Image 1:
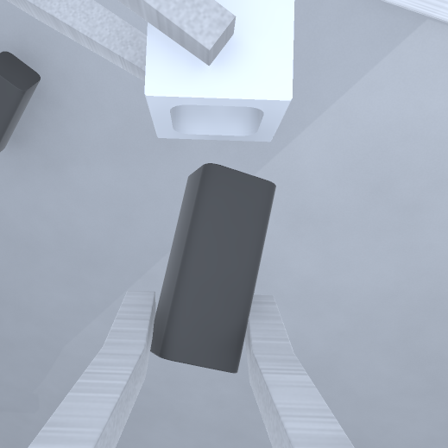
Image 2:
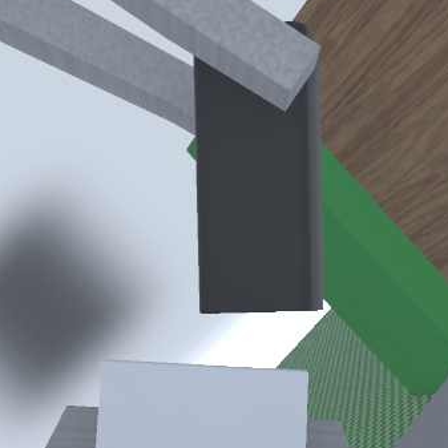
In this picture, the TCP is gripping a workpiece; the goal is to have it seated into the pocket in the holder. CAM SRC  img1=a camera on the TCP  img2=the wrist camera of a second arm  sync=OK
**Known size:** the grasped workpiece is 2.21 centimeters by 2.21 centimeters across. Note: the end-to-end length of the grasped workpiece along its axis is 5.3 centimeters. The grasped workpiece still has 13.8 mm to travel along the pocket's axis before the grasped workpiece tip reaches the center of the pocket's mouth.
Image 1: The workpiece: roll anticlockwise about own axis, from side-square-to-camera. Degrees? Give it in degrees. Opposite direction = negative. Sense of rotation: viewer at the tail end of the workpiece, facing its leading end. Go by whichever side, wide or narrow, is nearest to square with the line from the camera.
-17.8
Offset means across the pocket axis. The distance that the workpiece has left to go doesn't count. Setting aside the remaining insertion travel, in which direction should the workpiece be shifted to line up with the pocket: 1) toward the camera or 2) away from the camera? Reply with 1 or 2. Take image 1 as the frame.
1
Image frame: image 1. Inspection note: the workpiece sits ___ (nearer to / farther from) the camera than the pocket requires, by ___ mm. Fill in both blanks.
Farther from, 11.4 mm
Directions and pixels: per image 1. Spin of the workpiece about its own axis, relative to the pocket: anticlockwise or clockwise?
Clockwise
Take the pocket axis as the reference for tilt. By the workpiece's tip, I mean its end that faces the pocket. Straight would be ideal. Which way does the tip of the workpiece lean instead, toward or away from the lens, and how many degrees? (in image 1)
Away from the lens, 5.0°
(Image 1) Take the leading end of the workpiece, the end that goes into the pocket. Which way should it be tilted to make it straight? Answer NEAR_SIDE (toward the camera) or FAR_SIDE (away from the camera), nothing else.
NEAR_SIDE
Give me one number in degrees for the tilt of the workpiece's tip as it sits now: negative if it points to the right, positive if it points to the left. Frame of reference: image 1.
-10.5°
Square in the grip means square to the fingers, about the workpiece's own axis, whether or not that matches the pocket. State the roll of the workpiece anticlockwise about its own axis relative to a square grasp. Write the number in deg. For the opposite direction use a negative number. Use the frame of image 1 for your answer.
-17.8
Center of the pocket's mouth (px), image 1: (216, 121)
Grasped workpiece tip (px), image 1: (230, 181)
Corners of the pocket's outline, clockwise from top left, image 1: (168, 104), (266, 107), (255, 136), (173, 133)
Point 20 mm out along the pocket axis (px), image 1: (213, 194)
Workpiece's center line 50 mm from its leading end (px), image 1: (192, 351)
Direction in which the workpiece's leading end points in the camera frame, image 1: [0.22, -0.96, 0.15]
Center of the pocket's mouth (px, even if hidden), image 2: (204, 374)
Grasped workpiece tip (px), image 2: (263, 312)
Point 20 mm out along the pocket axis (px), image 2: (209, 273)
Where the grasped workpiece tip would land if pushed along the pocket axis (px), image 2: (260, 380)
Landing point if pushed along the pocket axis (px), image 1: (232, 134)
